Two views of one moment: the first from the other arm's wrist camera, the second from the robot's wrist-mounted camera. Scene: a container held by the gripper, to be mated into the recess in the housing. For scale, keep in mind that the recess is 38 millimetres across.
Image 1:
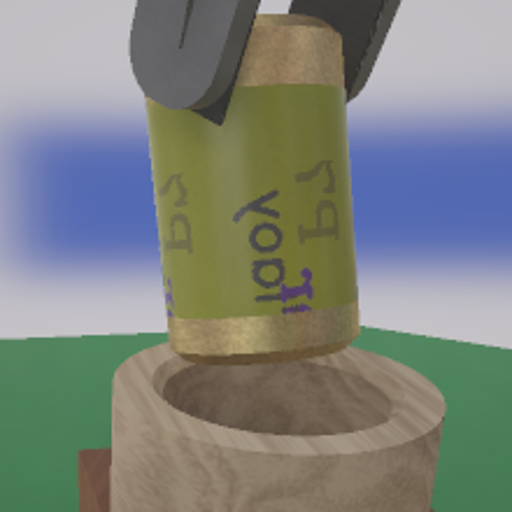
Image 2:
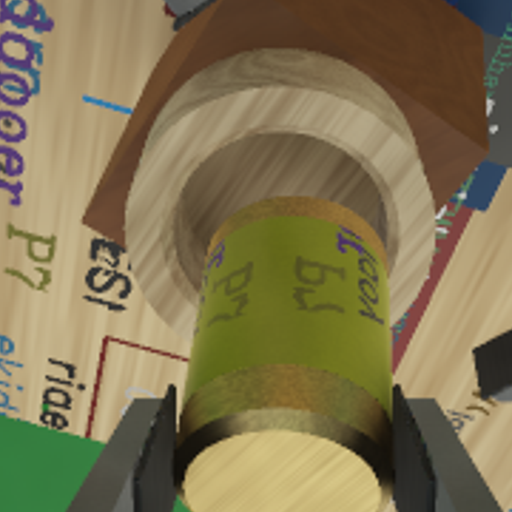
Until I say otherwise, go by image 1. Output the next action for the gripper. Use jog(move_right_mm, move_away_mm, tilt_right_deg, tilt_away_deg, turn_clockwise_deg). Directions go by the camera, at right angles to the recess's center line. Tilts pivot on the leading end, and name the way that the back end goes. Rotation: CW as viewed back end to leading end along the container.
jog(2.5, 1.8, 9, -10, 0)

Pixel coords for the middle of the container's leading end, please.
[265, 350]

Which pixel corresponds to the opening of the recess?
[278, 384]

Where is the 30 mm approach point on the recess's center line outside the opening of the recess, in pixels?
[294, 201]

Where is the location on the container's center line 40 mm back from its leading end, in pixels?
[244, 93]

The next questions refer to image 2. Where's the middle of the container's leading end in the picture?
[297, 261]

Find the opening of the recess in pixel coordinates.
[280, 239]

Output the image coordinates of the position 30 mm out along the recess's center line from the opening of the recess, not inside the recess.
[279, 328]

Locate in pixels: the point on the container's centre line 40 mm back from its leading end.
[284, 444]

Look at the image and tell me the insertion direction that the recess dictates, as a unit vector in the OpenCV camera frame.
[0.00, -0.53, 0.85]

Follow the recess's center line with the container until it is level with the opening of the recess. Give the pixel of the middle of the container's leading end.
[296, 245]

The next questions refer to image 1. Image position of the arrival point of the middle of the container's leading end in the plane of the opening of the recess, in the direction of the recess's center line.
[262, 386]
